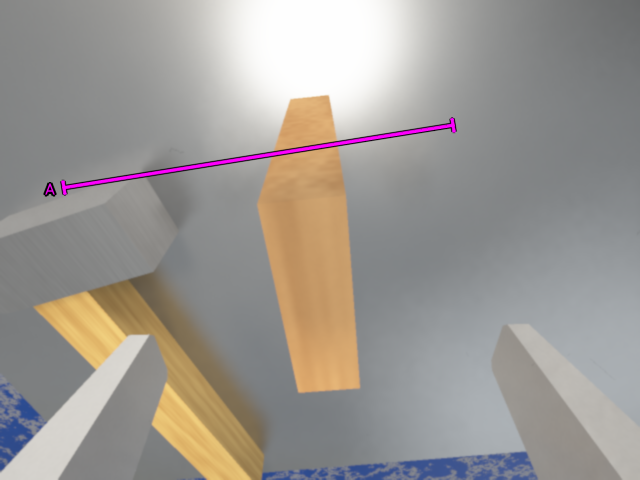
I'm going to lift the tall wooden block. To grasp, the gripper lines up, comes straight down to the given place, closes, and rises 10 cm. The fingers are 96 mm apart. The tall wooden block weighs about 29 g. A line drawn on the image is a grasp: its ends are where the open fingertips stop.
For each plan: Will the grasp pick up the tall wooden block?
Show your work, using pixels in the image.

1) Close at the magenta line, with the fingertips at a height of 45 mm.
Open fingertips: [63, 187] and [453, 125]
Way in: clear.
The fingers overlap it by 35 mm from their tips.
Width at the pads: 18 mm
Once gripped, the pads press on it head-on.
Weight: about 29 g
Center of mass: [317, 211], 19 mm horizontally from the middle of where it's gripped
The pads can hold that.
Answer: Yes.
